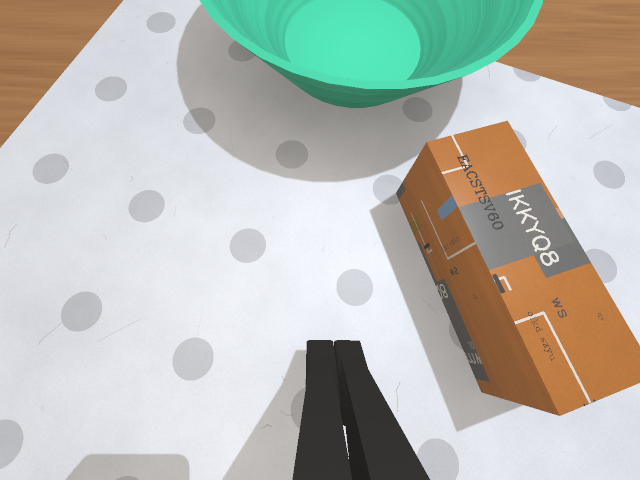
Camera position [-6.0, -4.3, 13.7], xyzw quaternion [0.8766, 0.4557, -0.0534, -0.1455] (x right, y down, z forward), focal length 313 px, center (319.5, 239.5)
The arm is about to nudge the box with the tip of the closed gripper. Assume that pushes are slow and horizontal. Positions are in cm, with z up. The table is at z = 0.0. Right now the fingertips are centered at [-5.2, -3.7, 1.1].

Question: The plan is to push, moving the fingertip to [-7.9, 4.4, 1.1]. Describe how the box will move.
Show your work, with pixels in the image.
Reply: The push goes from [333, 348] to [441, 186].
In the image, it goes mostly up.
The center of mass is at [494, 261]. Projected to the push's height, it's at [480, 267].
The push's line passes left of the center of mass.
Pushing up, left of the center of mass, turns it clockwise.
Answer: It slides, and turns clockwise by about 25° (seen from above).
